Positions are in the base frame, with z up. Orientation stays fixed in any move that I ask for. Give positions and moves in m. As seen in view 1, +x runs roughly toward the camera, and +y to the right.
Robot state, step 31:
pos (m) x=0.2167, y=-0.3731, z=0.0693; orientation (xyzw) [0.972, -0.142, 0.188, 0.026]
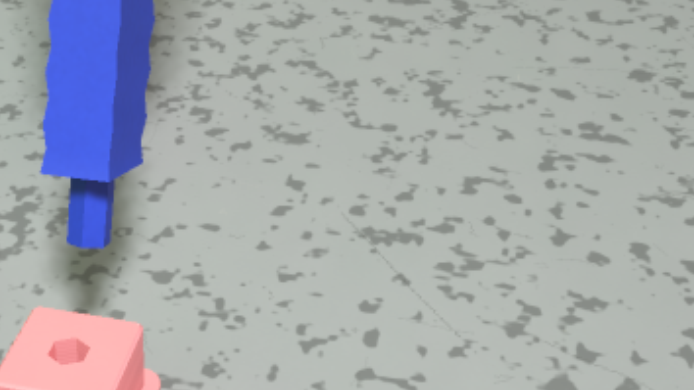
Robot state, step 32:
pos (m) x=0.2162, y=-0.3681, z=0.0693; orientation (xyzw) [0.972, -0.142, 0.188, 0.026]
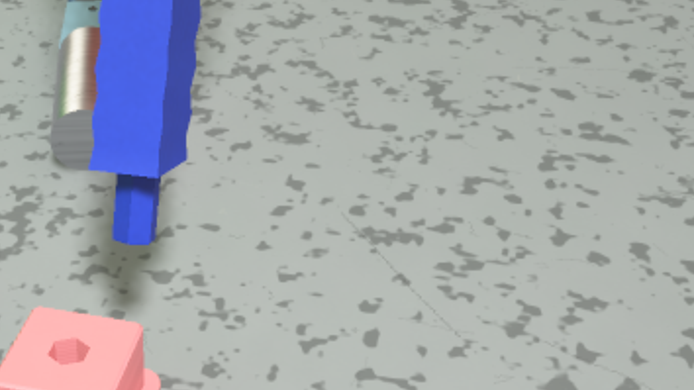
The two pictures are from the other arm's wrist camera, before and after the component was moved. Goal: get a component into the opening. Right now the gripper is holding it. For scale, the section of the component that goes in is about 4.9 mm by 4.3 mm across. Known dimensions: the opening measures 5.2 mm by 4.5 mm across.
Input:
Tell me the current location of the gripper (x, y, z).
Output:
x=0.2162, y=-0.3681, z=0.0693
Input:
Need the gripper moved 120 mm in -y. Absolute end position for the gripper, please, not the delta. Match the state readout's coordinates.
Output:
x=0.2162, y=-0.4881, z=0.0693
